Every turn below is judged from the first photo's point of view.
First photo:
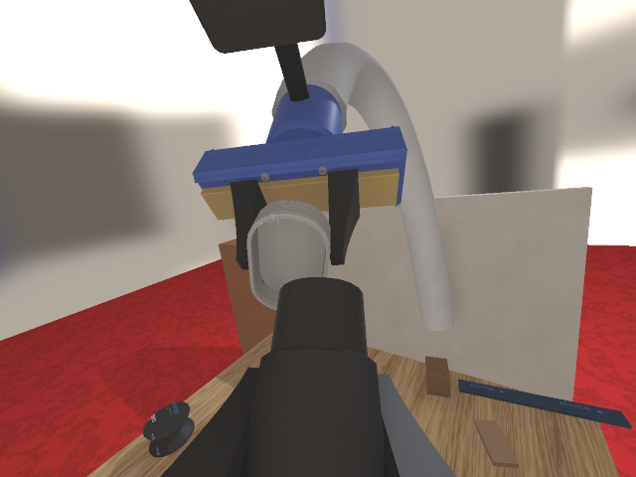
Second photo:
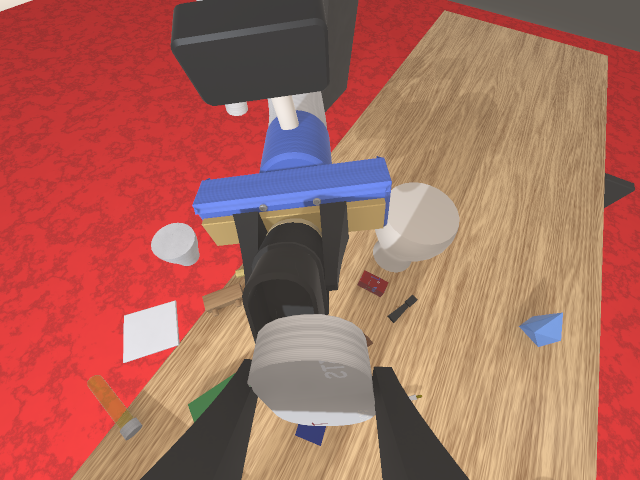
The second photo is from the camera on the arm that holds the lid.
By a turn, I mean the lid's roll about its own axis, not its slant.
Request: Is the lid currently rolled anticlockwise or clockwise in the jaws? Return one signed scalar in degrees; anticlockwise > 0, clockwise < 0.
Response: -13
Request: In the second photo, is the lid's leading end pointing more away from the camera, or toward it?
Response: away
